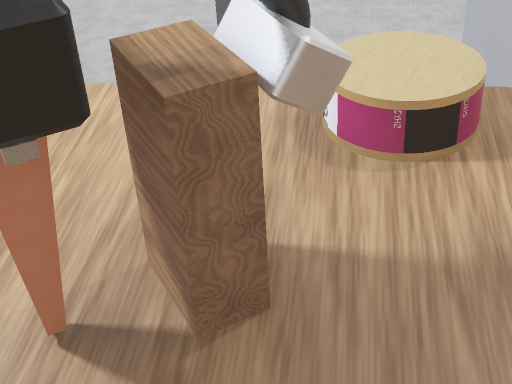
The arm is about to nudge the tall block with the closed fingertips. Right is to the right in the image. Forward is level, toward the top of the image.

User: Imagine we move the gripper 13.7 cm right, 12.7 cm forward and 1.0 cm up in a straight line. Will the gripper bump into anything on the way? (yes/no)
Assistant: yes
